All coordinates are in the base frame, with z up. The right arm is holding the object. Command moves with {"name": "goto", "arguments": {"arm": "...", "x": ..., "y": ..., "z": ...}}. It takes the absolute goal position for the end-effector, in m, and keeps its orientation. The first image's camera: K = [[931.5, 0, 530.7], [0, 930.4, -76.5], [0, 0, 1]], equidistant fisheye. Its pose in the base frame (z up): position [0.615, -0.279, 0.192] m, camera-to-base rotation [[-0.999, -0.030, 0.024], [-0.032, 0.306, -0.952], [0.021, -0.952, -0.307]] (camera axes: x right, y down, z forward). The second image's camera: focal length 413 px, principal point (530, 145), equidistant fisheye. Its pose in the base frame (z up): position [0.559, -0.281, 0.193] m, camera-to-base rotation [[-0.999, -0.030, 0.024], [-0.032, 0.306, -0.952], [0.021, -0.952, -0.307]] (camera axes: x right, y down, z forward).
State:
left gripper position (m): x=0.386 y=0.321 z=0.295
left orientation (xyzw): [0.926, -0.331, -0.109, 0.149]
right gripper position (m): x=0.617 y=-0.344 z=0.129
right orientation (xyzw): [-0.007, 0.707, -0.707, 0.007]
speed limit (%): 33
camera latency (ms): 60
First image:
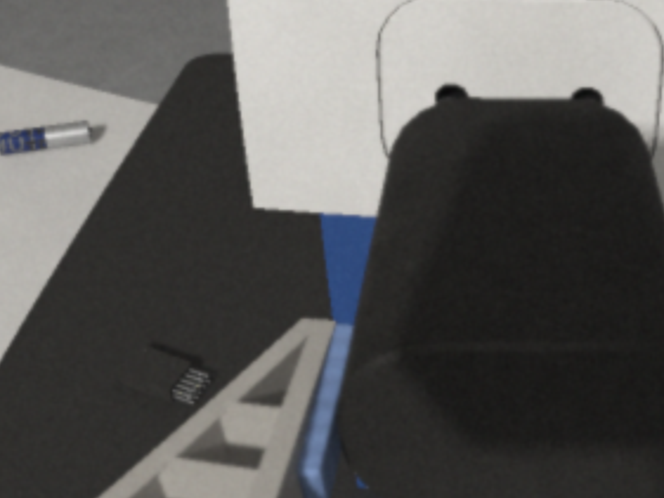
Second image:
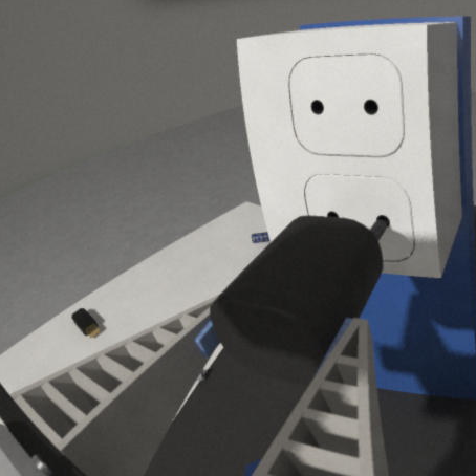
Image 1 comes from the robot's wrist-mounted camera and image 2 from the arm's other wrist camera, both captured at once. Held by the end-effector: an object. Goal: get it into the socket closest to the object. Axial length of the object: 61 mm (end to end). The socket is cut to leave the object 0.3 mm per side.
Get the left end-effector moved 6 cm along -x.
{"name": "goto", "arguments": {"arm": "left", "x": 0.326, "y": 0.321, "z": 0.295}}
